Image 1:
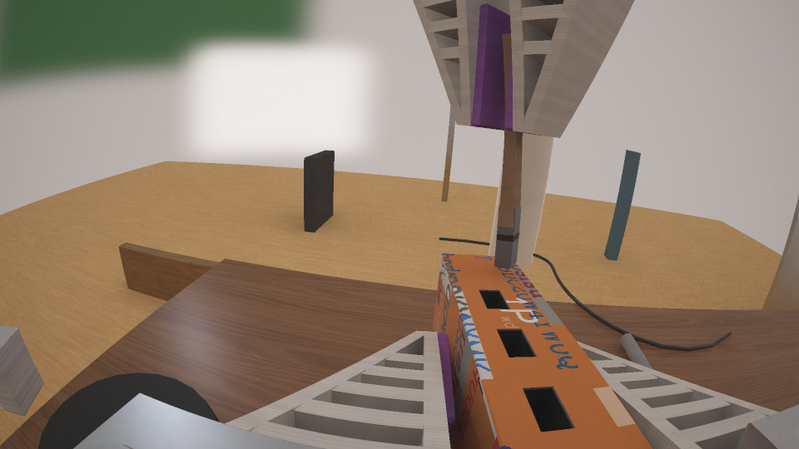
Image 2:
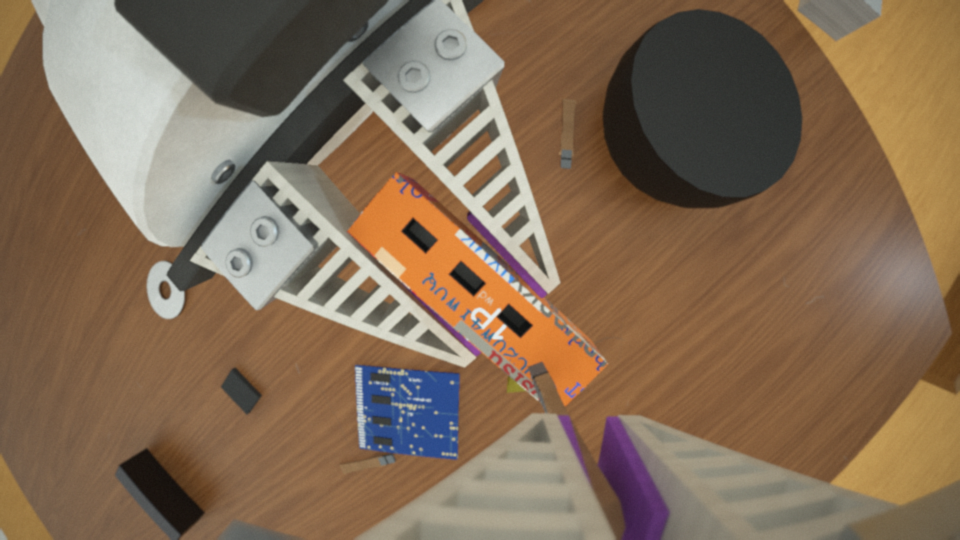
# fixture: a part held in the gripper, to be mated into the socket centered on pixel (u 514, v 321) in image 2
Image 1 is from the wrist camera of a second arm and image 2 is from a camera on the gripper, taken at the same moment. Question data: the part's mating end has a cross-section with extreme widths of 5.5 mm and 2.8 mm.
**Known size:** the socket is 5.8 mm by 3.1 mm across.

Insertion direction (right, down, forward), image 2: [0.04, -0.13, 0.99]
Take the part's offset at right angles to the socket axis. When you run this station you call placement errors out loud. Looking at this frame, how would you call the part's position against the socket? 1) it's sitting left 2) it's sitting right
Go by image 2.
2
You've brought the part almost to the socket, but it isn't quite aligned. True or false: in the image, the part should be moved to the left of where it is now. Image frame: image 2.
True
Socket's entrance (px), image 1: (493, 299)
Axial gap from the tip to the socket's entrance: 1.7 mm
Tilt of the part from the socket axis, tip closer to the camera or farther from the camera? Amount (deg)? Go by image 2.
Closer, 6 deg
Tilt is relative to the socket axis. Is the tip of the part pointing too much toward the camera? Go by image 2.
Yes
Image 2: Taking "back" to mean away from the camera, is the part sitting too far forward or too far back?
too far back
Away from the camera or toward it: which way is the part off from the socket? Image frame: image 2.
away
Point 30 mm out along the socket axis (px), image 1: (522, 83)
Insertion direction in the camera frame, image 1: [-0.07, 0.96, 0.26]
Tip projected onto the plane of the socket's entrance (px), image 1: (504, 273)
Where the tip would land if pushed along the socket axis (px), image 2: (537, 372)
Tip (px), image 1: (505, 264)
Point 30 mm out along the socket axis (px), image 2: (525, 387)
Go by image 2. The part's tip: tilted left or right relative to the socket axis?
Left
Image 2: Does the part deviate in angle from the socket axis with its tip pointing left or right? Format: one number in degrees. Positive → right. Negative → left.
-6
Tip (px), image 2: (538, 376)
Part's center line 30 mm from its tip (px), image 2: (590, 479)
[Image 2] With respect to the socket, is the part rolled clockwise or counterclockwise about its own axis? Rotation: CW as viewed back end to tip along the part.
Clockwise
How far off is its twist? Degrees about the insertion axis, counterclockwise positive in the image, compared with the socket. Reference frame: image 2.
-29
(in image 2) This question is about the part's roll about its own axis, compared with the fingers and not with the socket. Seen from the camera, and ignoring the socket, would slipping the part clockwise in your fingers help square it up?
Yes
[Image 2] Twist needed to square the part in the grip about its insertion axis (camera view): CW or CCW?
CW
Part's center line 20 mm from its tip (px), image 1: (513, 145)
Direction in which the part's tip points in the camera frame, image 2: [-0.09, -0.20, 0.98]
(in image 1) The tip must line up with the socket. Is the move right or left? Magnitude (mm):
Left, 0.8 mm
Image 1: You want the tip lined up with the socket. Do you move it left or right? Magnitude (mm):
Left, 0.8 mm
